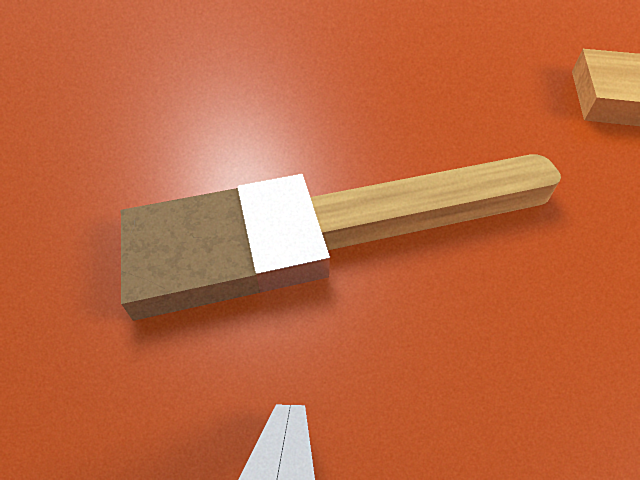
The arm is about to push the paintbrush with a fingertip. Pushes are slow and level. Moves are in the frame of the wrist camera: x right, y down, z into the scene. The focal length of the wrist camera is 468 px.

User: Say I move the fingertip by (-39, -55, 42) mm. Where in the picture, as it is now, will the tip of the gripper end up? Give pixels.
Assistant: (196, 234)

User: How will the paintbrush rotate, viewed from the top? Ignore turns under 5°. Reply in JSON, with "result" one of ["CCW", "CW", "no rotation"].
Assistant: {"result": "CW"}

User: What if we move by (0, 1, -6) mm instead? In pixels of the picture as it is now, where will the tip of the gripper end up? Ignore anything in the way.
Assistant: (289, 433)
